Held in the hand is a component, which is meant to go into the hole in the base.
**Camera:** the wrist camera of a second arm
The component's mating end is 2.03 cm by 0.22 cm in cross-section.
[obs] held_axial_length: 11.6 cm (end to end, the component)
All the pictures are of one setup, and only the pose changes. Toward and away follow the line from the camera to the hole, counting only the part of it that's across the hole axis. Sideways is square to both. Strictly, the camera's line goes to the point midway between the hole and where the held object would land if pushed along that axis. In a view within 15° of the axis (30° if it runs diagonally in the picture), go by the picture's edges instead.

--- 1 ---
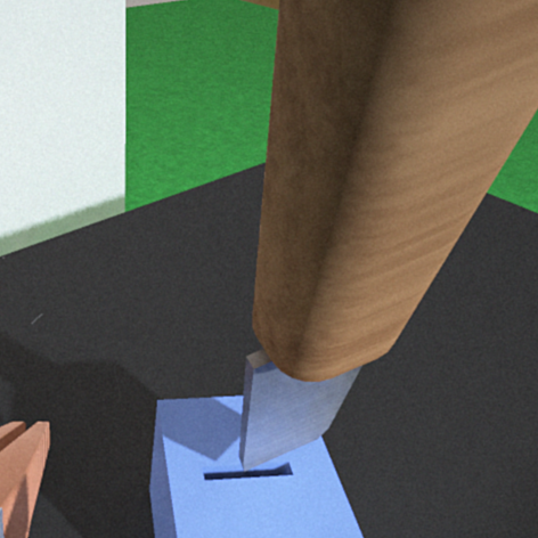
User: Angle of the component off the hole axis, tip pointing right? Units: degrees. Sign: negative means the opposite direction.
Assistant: +3
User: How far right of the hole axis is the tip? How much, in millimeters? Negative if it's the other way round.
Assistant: +5.2
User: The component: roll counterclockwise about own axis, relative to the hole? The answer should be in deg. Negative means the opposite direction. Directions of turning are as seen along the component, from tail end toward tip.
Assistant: +16
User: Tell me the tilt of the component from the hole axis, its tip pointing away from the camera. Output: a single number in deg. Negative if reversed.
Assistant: +18
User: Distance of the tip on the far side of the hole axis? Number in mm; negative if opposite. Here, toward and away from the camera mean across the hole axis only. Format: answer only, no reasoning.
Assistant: +3.2
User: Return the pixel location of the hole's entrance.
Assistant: (247, 470)

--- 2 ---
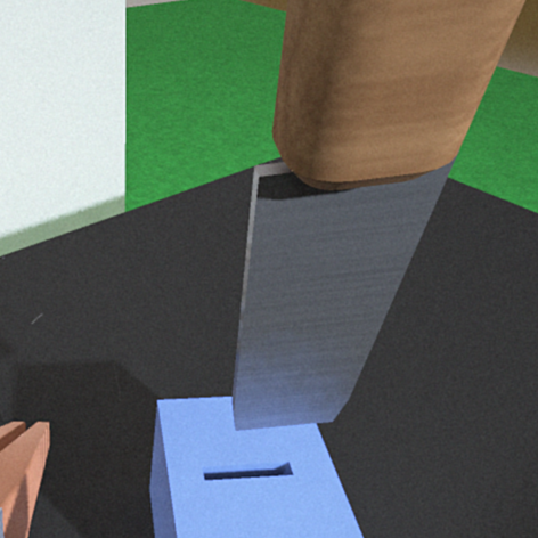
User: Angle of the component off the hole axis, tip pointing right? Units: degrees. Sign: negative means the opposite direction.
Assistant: +5
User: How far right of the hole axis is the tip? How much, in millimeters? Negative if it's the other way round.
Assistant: +3.1
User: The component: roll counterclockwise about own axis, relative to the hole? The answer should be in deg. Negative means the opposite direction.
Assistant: -2
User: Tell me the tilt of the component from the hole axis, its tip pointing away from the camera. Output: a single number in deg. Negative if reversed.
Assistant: +7
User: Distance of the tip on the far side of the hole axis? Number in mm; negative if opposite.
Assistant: -4.4
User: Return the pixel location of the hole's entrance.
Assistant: (247, 470)

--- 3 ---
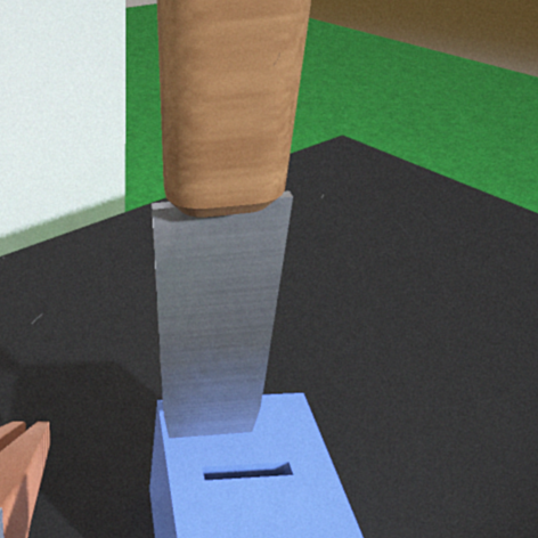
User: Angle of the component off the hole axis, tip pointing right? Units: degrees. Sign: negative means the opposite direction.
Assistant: +7
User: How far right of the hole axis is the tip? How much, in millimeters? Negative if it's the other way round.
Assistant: -10.7
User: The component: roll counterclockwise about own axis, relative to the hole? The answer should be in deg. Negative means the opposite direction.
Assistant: -3
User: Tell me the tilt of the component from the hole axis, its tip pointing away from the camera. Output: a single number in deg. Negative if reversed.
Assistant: -3
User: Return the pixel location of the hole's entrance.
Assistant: (247, 470)

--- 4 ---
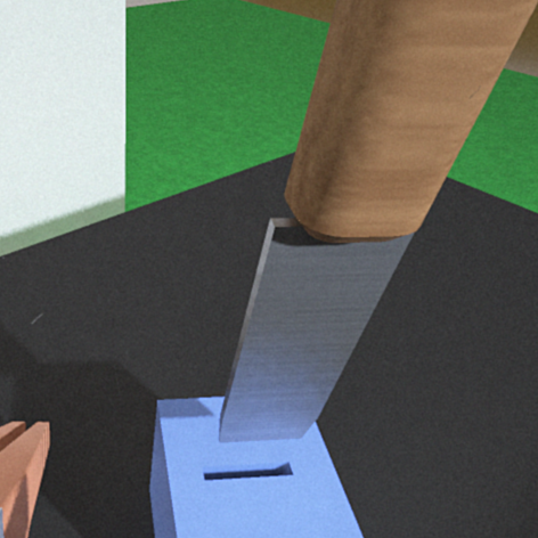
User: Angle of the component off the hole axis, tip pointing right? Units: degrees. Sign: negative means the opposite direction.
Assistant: 0
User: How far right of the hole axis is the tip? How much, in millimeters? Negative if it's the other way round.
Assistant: 0.0
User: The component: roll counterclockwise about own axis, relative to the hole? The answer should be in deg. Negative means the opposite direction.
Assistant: 0
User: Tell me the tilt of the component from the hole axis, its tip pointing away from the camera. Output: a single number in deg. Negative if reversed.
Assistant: 0
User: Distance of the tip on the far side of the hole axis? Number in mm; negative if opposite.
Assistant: 0.0
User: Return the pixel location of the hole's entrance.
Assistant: (247, 470)

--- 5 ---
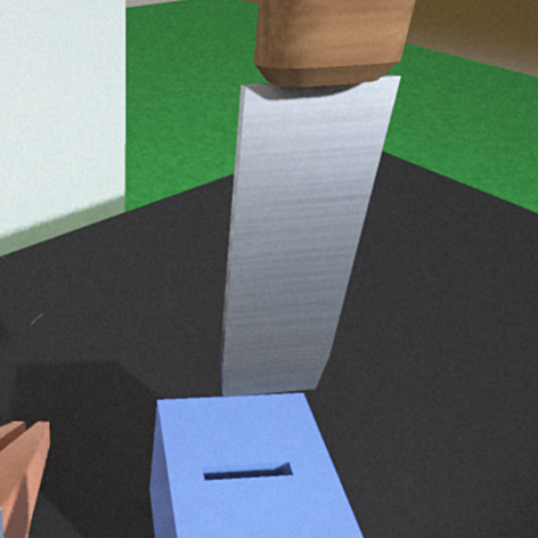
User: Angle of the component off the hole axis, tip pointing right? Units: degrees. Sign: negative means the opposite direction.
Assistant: +8
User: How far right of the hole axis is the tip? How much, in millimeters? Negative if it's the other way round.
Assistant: -1.7
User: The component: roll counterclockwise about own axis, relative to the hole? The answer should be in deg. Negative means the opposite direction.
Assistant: +1
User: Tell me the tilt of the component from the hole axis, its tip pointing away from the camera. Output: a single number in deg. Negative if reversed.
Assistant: -8
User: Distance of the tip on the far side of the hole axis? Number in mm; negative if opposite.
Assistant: +0.7
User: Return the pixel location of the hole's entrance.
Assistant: (247, 470)

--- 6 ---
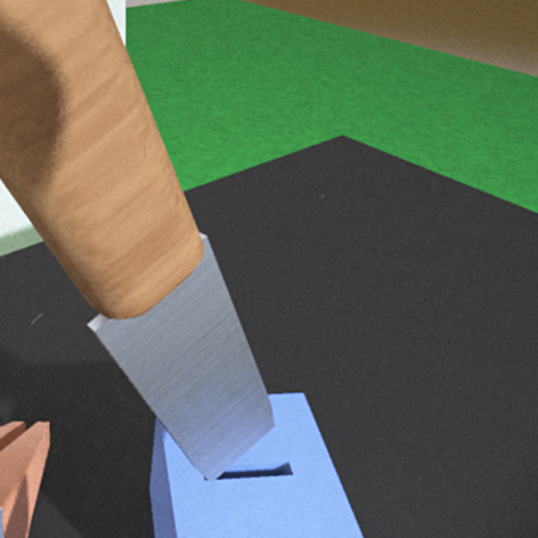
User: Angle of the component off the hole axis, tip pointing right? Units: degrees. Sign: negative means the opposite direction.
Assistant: +22
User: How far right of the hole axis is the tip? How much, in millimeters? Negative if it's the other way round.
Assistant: -2.6
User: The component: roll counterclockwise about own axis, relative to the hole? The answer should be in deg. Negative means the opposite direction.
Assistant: +29
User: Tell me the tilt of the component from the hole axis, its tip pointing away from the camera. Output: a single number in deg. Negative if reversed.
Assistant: +14
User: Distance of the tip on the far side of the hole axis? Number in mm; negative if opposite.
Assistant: -4.9
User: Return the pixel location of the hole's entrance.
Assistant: (247, 470)

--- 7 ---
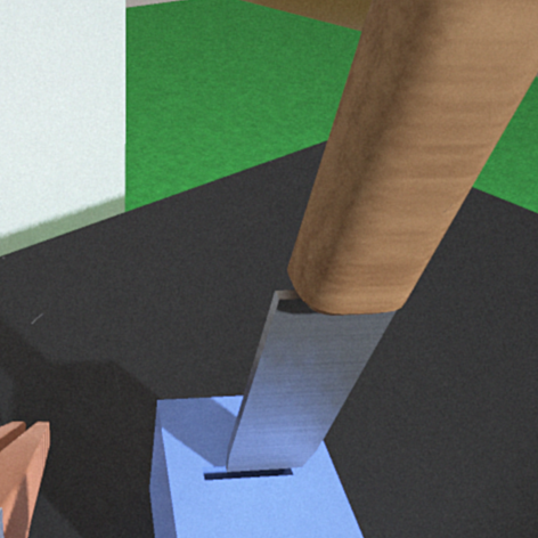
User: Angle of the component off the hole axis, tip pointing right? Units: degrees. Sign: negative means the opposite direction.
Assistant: 0
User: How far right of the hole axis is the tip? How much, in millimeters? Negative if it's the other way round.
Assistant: +3.3
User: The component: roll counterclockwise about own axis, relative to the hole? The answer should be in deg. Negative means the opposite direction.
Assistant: 0
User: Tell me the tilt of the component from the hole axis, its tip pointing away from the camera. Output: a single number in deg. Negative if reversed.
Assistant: 0
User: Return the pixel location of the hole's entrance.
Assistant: (247, 470)

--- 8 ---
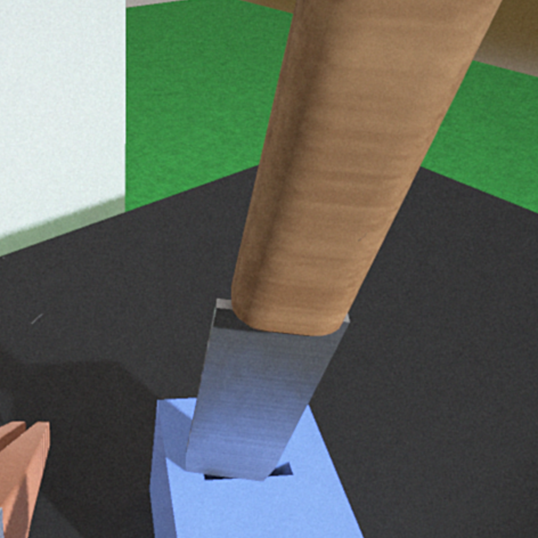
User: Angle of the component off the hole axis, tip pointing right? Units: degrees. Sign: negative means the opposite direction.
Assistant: -1
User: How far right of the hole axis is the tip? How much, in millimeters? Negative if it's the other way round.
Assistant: -4.8
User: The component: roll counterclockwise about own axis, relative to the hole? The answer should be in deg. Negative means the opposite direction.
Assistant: -12
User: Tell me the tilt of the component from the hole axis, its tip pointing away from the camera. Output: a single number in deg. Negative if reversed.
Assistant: +1
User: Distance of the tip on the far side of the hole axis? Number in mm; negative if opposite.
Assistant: -3.5
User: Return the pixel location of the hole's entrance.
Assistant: (247, 470)
